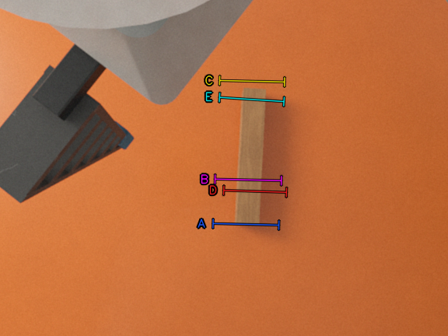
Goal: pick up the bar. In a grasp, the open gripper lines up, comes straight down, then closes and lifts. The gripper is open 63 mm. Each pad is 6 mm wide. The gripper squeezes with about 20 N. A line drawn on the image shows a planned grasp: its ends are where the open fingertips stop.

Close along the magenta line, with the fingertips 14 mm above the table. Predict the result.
It's held firmly, and lifts cleanly.
